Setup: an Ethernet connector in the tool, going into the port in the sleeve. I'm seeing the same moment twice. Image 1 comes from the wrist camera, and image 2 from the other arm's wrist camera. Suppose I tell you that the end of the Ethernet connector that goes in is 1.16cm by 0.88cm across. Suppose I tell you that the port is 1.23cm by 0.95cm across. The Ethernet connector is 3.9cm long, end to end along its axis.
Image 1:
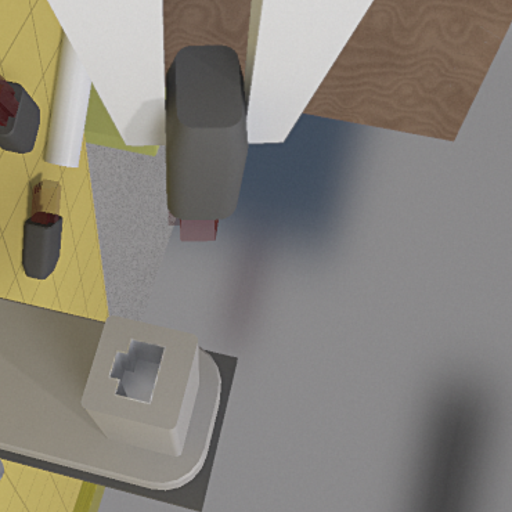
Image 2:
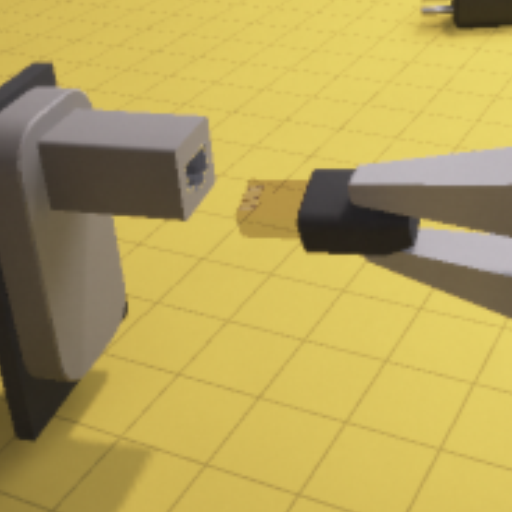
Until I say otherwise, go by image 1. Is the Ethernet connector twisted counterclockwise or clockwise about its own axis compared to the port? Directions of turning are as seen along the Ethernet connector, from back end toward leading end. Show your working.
Across its leading end, its midline runs from (173, 214) to (219, 213)
Matched to the port, that would run from (174, 208) to (219, 219)
So it's rolled about 16° counterclockwise
=> Counterclockwise
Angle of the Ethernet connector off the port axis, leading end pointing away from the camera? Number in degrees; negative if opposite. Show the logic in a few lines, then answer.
If it were straight, the Ethernet connector would be seen about 28° from end-on
It's seen about 27° from end-on
Its back end leans 28 - 27 = 1° closer to the camera, so its leading end points farther from the camera
=> 1
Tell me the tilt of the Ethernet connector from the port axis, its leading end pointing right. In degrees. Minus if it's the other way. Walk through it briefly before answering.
Leading end at (196, 214)
30 mm back along its center line: (204, 122)
If it were straight, that would be at (194, 121)
The difference has a component of 9.8 px right
At about 6.61 px/mm, that's 9.8 / 6.61 = 1.5 mm
Its back end leans asin(1.5 / 30) = 3° that way, so its leading end points left
=> -3
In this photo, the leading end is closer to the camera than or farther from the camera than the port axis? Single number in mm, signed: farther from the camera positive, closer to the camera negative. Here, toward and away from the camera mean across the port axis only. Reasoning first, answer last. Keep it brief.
Image 1: leading end at (196, 214), port at (140, 370)
Image 2: leading end at (245, 207), port at (196, 167)
Let g be the gap along the axis, d the offset away from image 1's camera, and s the offset to the right in image 1
s ≈ 15.5 mm
In image 1 it looks 24.9 mm out along the axis: 0.27 g + 0.94 d - 0.18 s = 24.9
In image 2 it looks 11.5 mm out along the axis: 0.92 g - 0.24 d - 0.3 s = 11.5
Solving: g = 23.5 mm, d = 22.7 mm
=> 22.7
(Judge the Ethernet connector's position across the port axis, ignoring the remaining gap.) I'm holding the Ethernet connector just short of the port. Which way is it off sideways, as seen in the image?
Right.
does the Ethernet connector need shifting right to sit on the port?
no
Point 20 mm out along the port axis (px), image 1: (131, 342)
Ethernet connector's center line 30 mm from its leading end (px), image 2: (375, 212)
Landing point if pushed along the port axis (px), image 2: (148, 200)
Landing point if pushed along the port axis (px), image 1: (197, 263)
